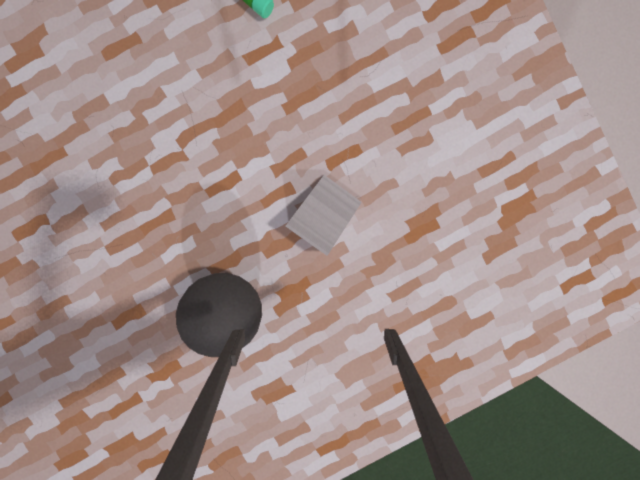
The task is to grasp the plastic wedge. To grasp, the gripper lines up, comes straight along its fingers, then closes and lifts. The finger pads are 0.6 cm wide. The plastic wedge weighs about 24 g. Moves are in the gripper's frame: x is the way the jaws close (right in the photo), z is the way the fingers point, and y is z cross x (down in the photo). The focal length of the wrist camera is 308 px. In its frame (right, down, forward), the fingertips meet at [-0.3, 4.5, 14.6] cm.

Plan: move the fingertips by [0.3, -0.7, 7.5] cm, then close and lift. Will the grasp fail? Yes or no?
Yes

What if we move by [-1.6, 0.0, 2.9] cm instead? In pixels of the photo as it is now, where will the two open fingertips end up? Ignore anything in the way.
[226, 301] and [344, 301]

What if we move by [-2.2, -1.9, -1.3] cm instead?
[181, 314] and [341, 313]

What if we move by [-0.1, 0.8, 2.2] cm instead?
[252, 321] and [372, 320]

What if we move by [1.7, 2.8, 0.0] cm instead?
[283, 379] and [413, 378]
